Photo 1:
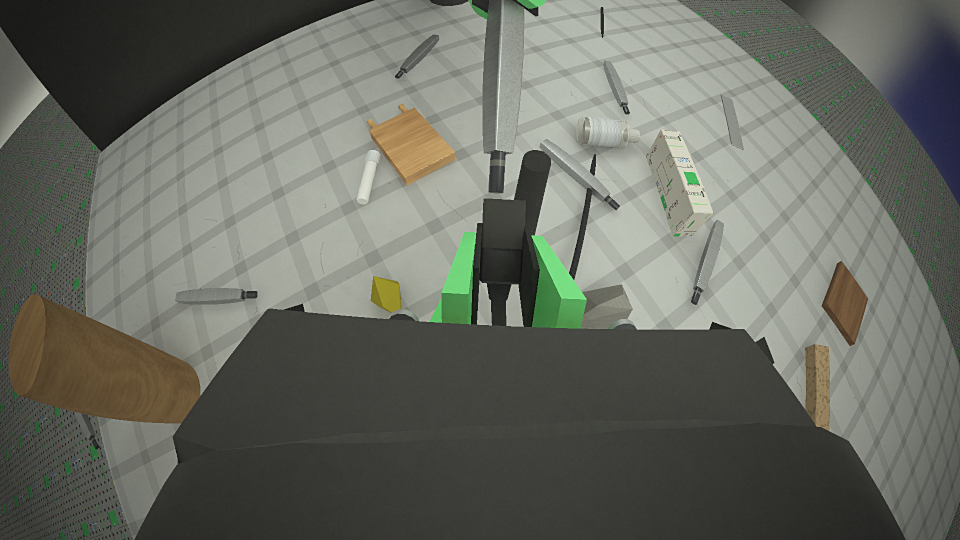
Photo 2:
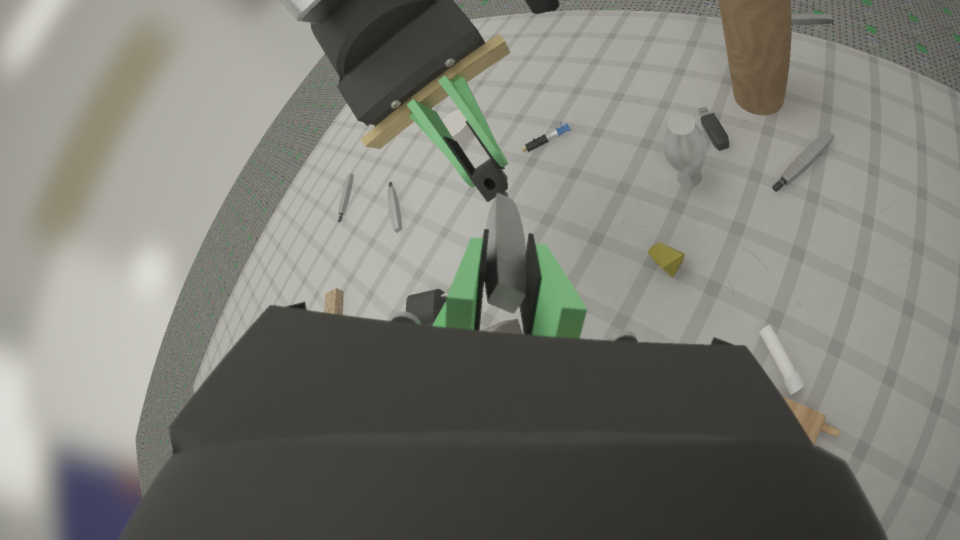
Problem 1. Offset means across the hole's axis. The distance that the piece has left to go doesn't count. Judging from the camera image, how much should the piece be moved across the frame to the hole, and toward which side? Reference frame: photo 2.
5.8 mm toward the left
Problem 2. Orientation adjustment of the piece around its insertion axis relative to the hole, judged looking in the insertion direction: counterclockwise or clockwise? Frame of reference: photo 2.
clockwise
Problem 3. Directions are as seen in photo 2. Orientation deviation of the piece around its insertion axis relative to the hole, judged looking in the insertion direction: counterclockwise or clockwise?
counterclockwise
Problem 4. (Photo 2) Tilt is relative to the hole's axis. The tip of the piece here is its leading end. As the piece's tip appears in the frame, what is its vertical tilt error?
Tip tilted up
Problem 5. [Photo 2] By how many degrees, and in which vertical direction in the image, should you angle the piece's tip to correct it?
2.0° down
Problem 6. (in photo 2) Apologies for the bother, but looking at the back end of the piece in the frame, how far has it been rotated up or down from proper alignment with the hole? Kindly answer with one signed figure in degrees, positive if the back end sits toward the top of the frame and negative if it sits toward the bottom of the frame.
-2.0°
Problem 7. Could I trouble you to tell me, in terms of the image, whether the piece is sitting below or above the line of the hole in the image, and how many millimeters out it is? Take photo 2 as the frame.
Below, 4.2 mm
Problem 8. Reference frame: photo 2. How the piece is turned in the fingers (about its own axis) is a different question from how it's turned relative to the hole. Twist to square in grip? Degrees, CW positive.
-21.3°
